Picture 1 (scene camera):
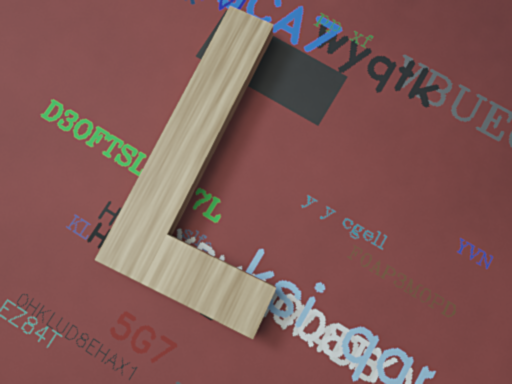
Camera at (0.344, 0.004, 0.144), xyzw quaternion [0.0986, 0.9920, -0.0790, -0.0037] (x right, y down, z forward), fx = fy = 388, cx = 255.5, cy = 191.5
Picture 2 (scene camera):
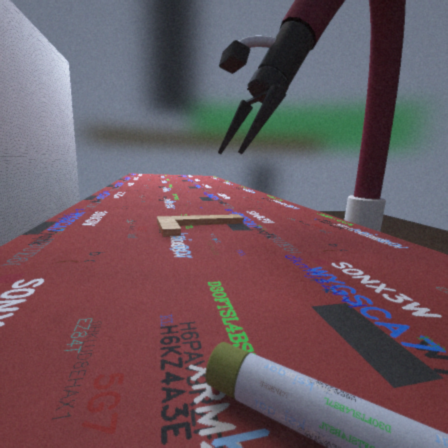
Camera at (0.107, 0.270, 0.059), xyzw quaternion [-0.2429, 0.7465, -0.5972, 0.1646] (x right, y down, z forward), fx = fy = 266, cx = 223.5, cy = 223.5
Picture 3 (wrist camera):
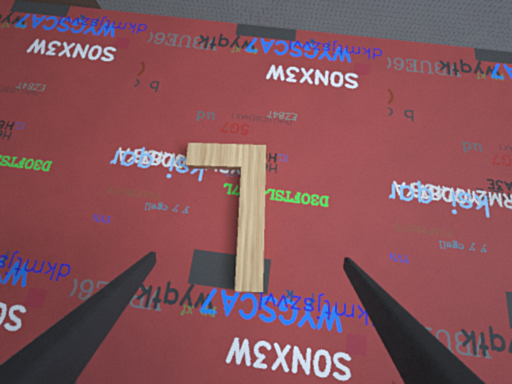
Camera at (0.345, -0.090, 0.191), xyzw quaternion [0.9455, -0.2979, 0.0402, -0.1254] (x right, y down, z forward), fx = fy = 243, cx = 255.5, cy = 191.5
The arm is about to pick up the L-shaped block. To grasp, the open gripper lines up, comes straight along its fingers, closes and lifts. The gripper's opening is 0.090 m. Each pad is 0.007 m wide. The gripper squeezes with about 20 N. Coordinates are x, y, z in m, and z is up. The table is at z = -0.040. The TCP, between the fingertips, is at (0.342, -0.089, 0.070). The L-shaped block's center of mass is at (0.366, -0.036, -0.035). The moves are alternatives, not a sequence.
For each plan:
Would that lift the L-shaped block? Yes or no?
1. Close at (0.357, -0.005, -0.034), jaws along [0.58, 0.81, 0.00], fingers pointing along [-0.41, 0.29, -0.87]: Yes
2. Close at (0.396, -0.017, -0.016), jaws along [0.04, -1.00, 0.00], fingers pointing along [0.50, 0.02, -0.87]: No
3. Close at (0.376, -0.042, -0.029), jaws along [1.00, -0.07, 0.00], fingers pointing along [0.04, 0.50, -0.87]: No
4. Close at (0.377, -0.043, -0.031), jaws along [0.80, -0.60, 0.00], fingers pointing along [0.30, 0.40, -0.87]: Yes
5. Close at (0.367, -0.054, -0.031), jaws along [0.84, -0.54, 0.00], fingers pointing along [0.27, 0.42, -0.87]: Yes
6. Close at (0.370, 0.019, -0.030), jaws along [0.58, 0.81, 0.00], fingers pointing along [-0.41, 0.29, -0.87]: Yes
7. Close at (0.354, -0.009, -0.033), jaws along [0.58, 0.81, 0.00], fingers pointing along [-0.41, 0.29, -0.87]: Yes
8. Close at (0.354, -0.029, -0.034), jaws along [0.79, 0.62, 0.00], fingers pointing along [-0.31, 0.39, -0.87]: No
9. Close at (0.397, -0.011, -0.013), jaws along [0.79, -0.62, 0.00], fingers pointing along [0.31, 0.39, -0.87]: No
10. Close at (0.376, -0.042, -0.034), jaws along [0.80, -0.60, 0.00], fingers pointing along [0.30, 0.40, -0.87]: Yes
